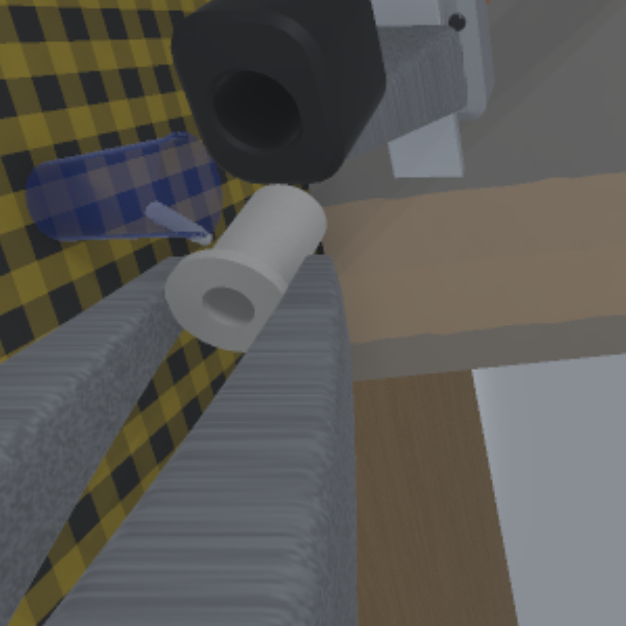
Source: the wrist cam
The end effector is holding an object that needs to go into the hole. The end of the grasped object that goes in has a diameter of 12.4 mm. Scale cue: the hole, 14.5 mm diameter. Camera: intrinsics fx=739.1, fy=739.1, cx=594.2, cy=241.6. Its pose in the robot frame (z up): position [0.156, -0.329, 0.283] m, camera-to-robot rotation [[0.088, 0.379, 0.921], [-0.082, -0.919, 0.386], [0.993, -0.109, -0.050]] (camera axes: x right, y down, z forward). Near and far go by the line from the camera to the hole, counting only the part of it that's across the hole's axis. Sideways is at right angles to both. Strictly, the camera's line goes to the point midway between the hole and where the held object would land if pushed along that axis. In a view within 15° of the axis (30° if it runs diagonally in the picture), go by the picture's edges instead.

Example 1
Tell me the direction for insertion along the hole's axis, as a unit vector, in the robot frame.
[0.54, 0.84, 0.04]

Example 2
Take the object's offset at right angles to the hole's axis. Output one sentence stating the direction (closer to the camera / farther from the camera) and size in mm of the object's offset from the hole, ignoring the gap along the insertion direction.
The object is 2.8 mm farther from the camera.

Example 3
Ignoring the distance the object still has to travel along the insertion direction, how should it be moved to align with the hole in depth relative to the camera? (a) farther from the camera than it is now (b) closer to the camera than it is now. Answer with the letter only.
b

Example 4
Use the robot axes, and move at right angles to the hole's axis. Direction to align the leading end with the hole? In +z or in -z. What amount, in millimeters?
6.7 mm -z

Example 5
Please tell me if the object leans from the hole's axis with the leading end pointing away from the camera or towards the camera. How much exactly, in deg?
0°

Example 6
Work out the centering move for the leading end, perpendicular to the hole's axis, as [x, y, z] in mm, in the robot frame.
[-10.2, 6.9, -6.7]

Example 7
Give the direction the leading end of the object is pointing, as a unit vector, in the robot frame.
[0.54, 0.84, 0.04]

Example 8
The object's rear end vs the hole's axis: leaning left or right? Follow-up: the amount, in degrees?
0°

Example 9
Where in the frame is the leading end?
(287,217)

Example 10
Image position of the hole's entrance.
(254,113)

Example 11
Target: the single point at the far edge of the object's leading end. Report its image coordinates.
(269,239)

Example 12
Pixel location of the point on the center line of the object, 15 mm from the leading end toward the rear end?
(250,273)

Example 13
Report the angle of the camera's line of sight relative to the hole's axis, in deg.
35

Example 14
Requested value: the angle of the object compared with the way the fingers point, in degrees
0

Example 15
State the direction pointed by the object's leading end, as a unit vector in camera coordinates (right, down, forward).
[0.02, -0.57, 0.82]

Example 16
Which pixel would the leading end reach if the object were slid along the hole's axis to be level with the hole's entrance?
(317,172)

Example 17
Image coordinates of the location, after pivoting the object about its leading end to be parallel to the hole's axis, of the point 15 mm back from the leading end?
(250,273)
